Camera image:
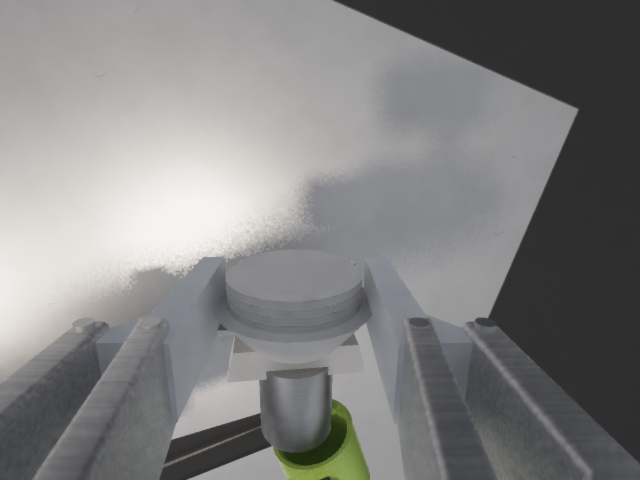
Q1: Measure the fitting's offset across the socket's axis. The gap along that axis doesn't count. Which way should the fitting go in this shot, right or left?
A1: It should go right.

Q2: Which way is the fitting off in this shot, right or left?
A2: It's off to the left.

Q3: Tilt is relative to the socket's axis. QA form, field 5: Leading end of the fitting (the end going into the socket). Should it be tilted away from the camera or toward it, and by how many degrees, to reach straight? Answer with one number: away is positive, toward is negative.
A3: 2°

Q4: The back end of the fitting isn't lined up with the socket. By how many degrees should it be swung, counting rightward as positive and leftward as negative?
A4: -17°
